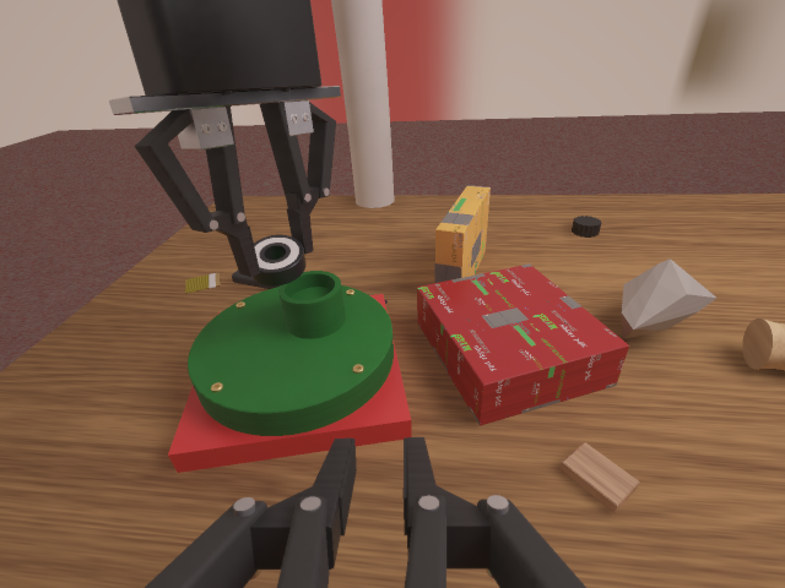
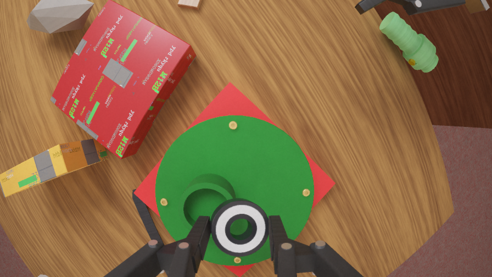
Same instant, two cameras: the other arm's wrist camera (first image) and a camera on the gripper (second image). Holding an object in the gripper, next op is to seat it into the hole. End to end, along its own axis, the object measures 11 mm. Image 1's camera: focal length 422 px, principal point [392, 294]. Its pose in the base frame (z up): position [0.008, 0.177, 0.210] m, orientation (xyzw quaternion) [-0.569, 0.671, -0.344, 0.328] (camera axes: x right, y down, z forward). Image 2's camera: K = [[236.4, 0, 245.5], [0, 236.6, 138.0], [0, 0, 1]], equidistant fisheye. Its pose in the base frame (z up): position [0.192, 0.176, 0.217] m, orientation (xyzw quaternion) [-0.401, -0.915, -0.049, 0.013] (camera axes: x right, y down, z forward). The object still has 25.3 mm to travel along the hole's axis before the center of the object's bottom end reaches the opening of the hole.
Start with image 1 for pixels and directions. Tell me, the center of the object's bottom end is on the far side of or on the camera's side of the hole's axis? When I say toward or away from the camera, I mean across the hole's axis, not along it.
Camera's side

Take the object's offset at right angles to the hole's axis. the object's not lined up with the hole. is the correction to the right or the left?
to the right

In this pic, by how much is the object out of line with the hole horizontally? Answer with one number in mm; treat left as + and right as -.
+16.3 mm

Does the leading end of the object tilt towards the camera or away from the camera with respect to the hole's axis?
Away
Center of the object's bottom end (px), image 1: [278, 266]
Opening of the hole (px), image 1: [309, 286]
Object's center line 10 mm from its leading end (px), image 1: [275, 253]
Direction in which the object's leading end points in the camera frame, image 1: [-0.01, 0.67, 0.74]
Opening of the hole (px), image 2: [206, 211]
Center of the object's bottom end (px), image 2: [237, 225]
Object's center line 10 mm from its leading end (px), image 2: [240, 229]
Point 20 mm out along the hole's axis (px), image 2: [203, 223]
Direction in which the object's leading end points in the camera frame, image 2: [-0.22, 0.13, 0.97]
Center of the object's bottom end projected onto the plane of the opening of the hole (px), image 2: [236, 209]
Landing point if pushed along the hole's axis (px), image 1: [286, 301]

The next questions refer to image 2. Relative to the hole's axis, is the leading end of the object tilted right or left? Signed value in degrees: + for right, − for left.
-8

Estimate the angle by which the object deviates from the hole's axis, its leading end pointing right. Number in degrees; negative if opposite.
-8

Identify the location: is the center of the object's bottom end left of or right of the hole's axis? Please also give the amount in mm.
20.3 mm right

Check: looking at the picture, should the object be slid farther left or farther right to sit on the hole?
Farther left
